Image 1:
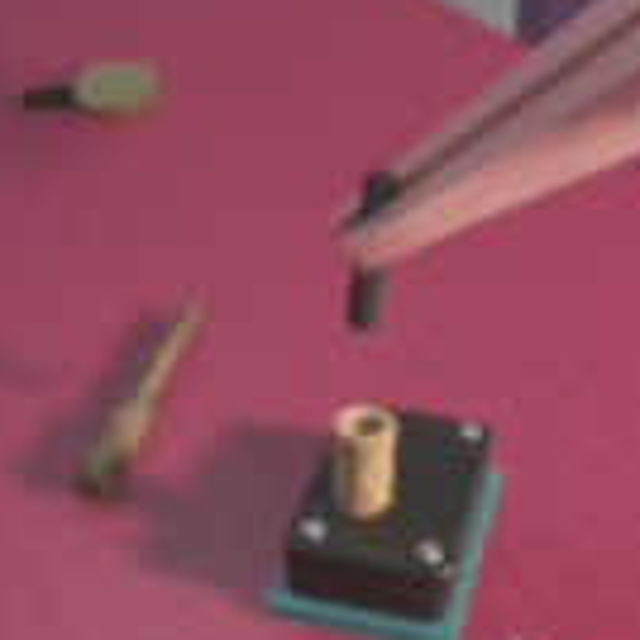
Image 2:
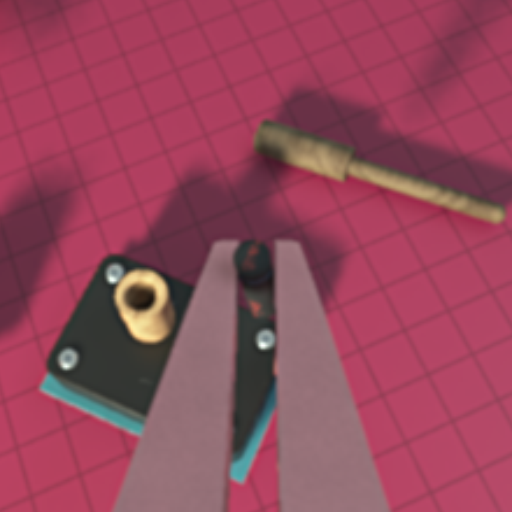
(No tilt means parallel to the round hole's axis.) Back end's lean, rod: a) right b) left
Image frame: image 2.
b

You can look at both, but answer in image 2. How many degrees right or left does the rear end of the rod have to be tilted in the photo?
4° right.

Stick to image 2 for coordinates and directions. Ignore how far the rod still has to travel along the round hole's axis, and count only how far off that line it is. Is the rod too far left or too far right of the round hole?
right

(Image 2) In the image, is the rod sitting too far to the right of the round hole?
Yes

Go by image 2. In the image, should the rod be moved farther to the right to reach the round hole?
No

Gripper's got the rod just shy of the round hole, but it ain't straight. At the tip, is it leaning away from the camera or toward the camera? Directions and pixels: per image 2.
Away

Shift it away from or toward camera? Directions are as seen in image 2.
Away
